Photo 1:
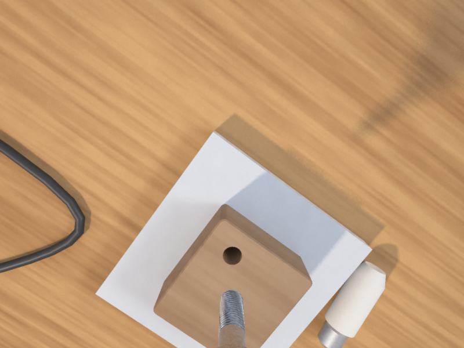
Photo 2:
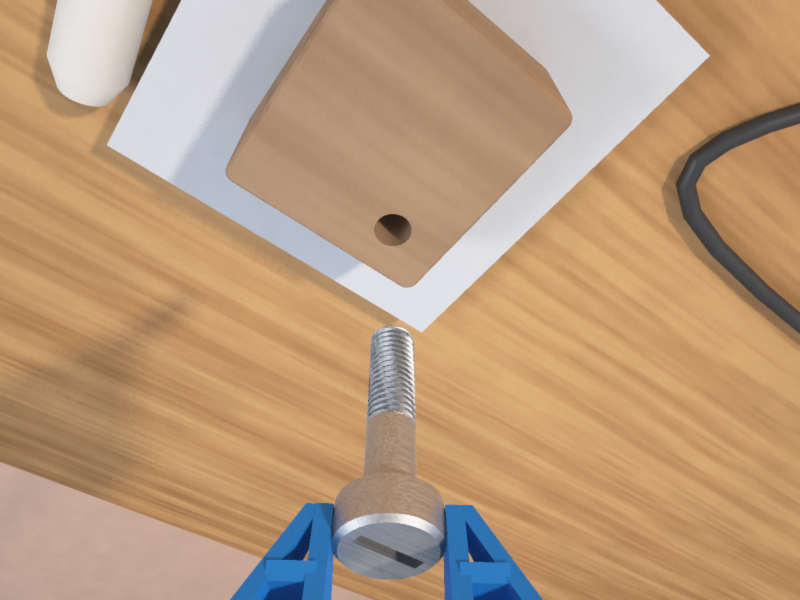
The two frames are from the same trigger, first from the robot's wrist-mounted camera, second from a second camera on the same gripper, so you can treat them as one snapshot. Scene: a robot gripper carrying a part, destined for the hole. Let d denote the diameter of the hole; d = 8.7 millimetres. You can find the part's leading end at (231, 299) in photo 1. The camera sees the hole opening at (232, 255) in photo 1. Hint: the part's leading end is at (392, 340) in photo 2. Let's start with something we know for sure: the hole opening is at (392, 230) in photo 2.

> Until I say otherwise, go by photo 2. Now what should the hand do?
It's lined up and straight, so slide it straight in.
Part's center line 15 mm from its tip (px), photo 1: (231, 324)
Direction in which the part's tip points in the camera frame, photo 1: [0.00, -0.18, 0.98]
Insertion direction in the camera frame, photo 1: [0.00, -0.17, 0.98]
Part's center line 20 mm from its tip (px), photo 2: (391, 423)
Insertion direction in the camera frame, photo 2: [0.00, -0.61, 0.79]
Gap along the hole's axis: 38.6 mm
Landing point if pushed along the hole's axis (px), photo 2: (394, 230)
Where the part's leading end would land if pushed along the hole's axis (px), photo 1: (231, 255)

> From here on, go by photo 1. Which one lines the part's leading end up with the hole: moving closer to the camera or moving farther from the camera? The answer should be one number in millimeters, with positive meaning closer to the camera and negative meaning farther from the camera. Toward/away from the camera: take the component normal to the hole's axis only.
0.0
